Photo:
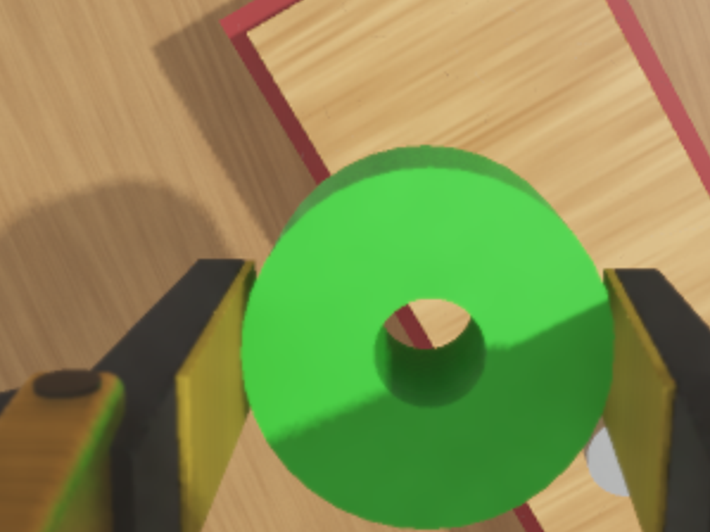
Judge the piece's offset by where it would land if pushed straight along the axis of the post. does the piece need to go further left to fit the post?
no

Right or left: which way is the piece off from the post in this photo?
It's off to the left.

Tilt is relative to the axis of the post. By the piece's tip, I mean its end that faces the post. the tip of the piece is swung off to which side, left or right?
left

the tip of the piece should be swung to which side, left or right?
right

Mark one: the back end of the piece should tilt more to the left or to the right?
left

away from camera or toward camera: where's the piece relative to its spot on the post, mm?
toward camera, 30.1 mm
